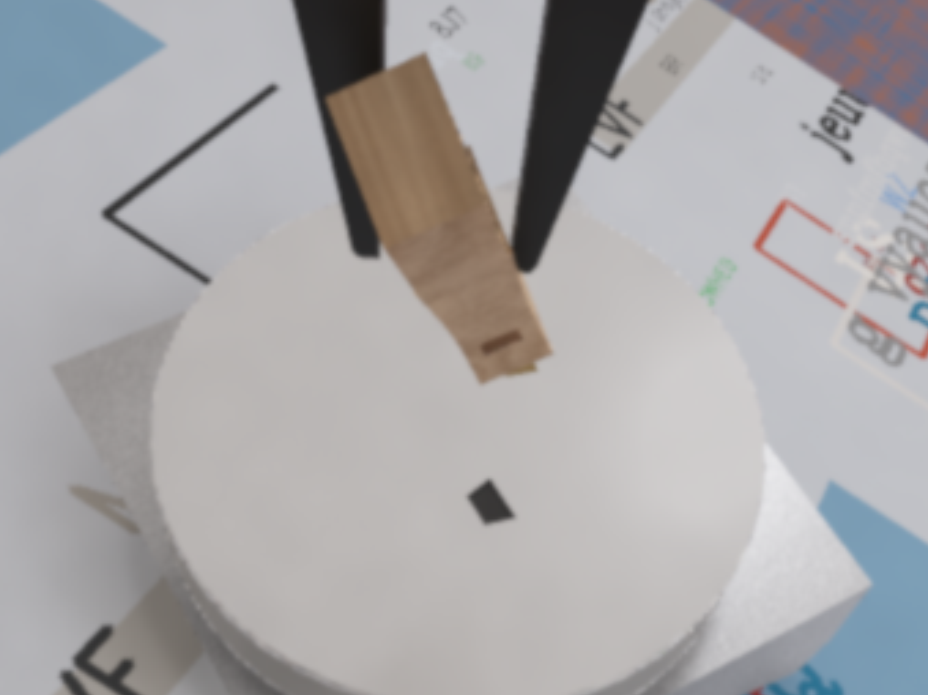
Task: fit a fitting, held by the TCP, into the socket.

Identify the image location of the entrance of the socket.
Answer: (489, 504)
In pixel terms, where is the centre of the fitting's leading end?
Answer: (515, 355)
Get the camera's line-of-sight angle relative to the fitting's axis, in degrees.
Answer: 15
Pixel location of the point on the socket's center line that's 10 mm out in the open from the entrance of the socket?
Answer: (495, 468)
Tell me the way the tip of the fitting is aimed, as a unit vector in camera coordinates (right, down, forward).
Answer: [0.16, 0.01, 0.99]
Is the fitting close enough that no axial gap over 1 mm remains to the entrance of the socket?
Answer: no
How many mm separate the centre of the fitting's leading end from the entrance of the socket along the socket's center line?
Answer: 35.9 mm
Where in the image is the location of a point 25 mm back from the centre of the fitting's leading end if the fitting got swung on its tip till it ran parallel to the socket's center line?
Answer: (539, 212)
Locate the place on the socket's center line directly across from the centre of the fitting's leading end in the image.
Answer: (514, 357)
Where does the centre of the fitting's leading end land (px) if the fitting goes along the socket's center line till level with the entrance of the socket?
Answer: (490, 502)
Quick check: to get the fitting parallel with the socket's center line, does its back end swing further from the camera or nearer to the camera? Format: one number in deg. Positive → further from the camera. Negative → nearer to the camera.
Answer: 25
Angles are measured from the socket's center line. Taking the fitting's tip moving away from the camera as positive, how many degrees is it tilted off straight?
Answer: 25°
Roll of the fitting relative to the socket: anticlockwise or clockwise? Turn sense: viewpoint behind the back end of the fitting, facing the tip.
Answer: clockwise
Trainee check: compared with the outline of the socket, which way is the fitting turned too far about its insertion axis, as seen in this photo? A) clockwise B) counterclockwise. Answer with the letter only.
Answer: A
